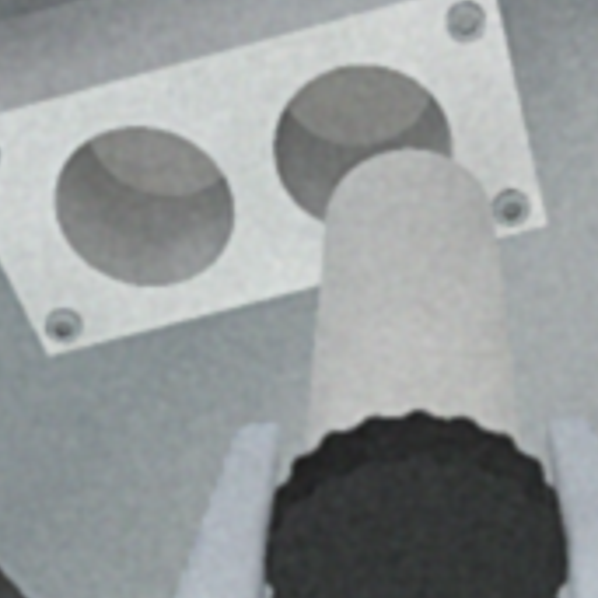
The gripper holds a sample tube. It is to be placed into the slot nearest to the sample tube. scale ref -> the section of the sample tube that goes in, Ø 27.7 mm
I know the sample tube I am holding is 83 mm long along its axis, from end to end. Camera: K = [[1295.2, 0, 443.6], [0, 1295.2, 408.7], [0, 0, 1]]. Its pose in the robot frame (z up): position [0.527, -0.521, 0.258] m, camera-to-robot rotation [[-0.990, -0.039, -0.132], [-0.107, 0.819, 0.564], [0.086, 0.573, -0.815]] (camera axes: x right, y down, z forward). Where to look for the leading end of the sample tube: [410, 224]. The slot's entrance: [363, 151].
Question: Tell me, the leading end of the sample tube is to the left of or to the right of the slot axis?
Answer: right
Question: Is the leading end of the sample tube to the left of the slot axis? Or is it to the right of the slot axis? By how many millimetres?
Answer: right, 6 mm
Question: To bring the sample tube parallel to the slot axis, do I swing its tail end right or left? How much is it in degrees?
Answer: right, 3°
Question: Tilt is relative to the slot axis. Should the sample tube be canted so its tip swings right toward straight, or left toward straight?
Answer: Left
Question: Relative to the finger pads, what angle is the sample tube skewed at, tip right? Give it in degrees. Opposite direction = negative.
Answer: 0
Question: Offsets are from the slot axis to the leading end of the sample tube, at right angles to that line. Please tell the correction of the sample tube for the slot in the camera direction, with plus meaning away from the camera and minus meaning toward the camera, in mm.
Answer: -8 mm
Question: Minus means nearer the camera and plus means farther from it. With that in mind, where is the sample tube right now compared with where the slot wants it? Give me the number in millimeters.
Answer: +8 mm
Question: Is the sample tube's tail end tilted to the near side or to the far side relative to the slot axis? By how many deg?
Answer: far side, 1°
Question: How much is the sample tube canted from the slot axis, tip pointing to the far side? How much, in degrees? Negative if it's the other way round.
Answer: -1
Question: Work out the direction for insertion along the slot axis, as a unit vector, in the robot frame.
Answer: [0.00, 0.00, -1.00]
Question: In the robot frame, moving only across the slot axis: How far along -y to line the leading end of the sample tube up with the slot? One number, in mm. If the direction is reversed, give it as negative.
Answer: 7
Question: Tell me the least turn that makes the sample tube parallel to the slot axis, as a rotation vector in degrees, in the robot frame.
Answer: [2, -3, 0]
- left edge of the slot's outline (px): [274, 161]
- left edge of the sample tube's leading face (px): [335, 230]
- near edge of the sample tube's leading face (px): [402, 155]
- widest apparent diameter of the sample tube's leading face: 151 px
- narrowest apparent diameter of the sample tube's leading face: 134 px
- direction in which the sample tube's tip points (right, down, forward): [-0.03, -0.59, 0.80]
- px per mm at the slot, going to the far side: 5.5
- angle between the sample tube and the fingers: 0°
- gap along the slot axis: 12 mm
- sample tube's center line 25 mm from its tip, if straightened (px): [421, 300]
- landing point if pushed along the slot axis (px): [405, 191]
